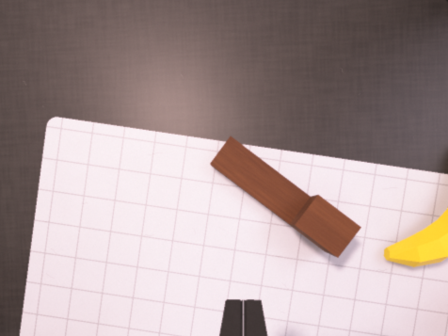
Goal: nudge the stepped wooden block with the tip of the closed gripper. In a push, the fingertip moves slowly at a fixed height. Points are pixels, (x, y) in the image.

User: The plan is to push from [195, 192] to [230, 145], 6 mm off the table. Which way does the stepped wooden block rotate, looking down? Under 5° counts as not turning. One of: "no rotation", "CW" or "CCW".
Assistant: CW
